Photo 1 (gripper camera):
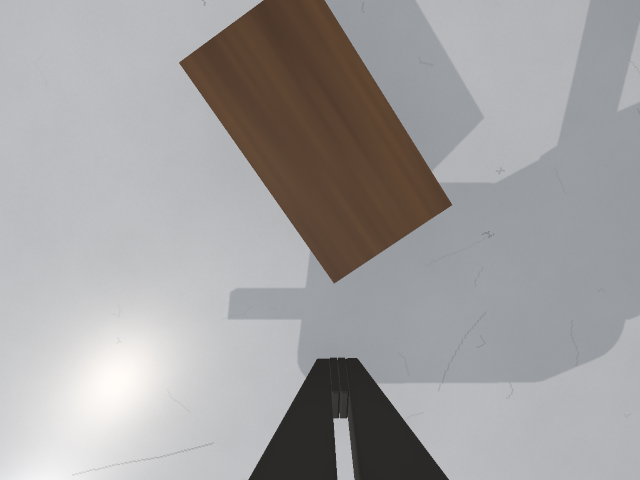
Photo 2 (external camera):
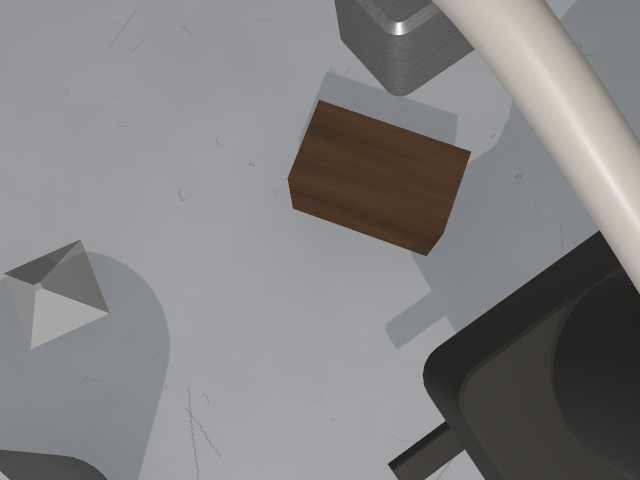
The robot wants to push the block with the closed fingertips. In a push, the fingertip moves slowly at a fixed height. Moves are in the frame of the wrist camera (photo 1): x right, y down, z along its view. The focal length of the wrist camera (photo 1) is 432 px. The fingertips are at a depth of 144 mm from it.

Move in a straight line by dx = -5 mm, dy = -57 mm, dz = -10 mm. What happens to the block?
It slides along with almost no turn.
